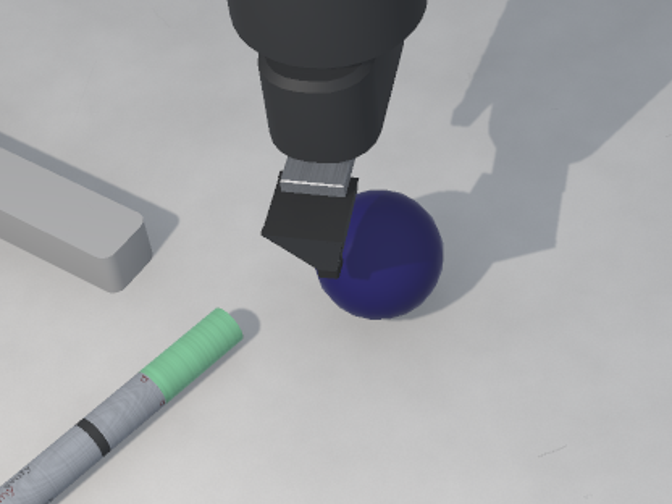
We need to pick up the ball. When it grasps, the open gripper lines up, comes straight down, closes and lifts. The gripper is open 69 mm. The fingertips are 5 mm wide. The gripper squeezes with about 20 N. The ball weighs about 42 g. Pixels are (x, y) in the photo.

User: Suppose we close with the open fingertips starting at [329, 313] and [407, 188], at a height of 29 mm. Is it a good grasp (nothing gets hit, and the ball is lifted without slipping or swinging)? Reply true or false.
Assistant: true
